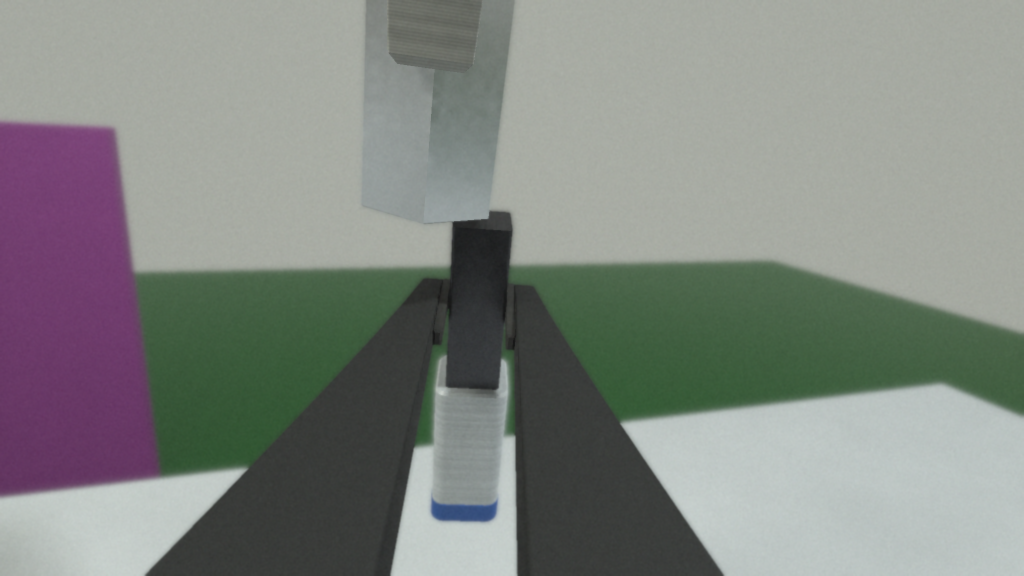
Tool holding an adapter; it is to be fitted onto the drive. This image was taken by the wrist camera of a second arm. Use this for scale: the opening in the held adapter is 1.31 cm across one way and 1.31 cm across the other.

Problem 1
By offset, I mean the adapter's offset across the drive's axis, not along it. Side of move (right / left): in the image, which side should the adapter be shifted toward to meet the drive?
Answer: Right
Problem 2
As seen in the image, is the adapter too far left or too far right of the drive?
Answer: Too far left
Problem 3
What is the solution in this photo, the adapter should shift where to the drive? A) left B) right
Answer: B
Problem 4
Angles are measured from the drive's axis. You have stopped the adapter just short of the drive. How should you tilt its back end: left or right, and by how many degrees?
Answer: Left, 3°
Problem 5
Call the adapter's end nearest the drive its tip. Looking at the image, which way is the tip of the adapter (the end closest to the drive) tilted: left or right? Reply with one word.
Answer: left
